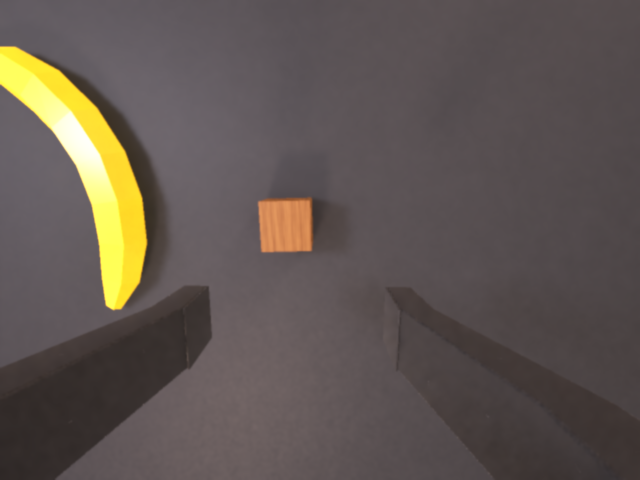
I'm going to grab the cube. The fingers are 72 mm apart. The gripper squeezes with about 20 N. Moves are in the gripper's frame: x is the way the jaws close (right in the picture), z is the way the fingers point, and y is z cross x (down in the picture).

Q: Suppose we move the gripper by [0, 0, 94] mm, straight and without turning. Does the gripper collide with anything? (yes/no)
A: yes

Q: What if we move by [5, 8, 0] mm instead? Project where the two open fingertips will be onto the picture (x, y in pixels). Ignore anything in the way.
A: [224, 329] and [396, 330]
